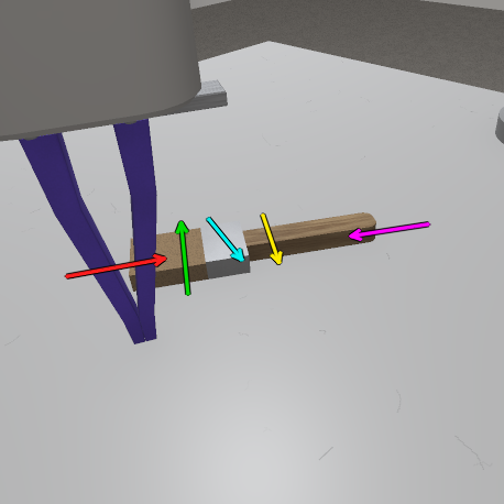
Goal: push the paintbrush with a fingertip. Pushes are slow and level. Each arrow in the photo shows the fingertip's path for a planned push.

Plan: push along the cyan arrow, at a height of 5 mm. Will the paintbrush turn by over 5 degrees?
Yes
